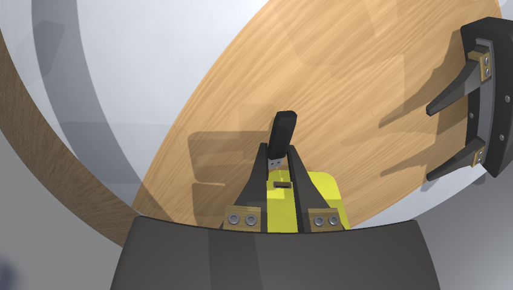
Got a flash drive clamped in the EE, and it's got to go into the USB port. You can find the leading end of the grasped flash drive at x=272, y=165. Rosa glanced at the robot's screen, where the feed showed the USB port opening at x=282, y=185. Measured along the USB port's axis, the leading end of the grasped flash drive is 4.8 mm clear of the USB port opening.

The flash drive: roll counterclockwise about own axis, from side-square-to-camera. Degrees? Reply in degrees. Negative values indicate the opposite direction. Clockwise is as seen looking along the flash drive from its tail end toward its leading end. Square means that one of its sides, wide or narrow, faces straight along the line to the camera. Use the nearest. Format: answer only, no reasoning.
35
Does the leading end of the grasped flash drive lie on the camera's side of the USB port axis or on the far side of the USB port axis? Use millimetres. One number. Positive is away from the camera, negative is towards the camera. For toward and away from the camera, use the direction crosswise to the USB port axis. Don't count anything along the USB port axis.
12.8
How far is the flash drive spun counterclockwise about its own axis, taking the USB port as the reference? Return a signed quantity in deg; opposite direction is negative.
21
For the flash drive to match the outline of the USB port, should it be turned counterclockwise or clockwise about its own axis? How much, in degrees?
21 deg clockwise
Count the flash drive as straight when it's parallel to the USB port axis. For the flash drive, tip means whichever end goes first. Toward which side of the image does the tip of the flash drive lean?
Left
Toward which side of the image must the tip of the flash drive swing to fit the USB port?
Right
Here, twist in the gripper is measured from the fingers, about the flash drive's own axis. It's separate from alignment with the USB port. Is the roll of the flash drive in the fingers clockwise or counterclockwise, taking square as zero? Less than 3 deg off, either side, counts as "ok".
Counterclockwise
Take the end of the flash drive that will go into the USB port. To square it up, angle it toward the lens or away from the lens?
Toward the lens
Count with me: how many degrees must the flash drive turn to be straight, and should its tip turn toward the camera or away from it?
4 degrees, toward the camera.
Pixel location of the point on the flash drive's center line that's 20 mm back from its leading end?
x=278, y=147
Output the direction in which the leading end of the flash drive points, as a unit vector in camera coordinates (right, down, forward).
[-0.12, 0.72, 0.69]
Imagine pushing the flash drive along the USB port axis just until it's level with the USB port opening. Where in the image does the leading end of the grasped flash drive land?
x=272, y=170
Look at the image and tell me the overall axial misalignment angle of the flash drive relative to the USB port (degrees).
5
